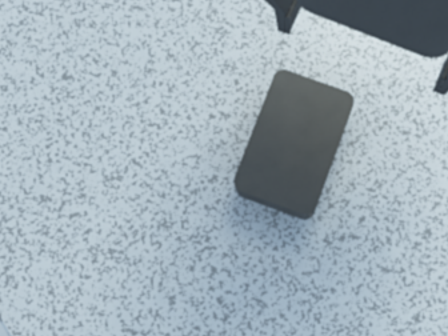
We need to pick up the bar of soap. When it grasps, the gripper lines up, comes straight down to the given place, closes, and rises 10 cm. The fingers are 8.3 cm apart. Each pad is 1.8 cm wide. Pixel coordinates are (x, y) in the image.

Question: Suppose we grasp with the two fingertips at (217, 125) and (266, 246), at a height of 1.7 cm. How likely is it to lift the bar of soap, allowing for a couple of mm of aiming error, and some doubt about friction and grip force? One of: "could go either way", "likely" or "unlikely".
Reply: unlikely
